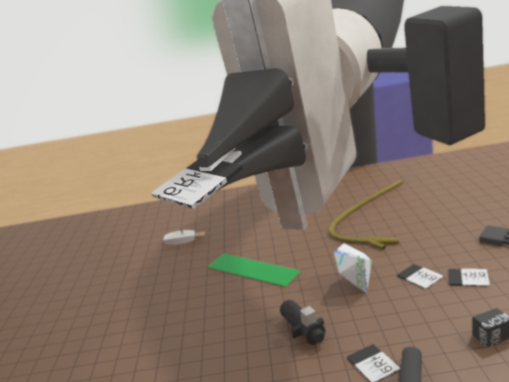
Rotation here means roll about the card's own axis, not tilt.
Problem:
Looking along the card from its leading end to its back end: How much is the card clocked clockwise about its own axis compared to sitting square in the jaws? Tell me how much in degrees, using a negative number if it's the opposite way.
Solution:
4.8

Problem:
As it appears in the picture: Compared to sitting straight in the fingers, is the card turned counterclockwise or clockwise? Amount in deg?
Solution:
Clockwise, 4.8°
